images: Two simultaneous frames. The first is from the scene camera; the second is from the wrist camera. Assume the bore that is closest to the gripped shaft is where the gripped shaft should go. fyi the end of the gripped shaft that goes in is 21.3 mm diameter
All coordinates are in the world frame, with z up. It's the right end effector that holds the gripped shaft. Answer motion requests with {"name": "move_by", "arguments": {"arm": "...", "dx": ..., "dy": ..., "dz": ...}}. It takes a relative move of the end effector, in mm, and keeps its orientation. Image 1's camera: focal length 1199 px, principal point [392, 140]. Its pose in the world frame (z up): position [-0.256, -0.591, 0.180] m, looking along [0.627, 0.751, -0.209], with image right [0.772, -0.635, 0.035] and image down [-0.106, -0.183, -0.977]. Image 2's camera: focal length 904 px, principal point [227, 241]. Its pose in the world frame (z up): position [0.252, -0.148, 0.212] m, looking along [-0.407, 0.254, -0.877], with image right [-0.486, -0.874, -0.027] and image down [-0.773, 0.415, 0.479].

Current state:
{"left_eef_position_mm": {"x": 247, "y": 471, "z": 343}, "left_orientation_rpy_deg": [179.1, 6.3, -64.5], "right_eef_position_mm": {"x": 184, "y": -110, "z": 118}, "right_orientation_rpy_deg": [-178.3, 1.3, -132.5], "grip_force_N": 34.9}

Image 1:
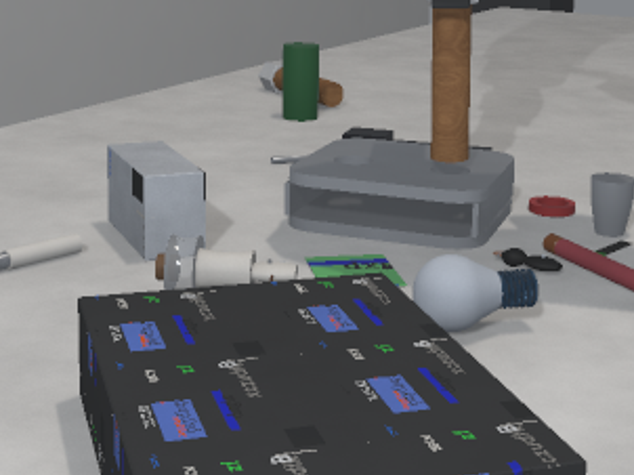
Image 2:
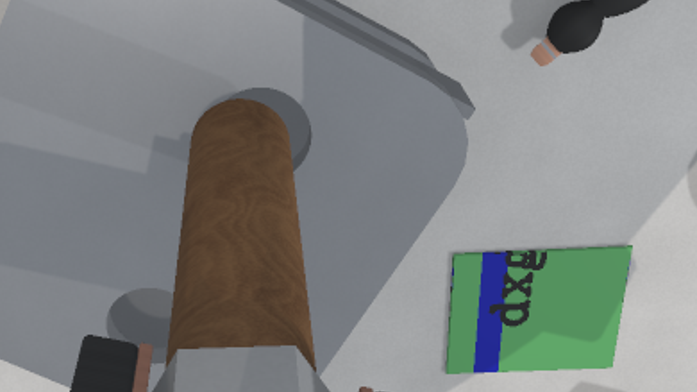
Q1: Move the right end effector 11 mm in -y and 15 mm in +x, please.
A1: {"name": "move_by", "arguments": {"arm": "right", "dx": 15, "dy": -11, "dz": 0}}
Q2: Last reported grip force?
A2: 34.9 N
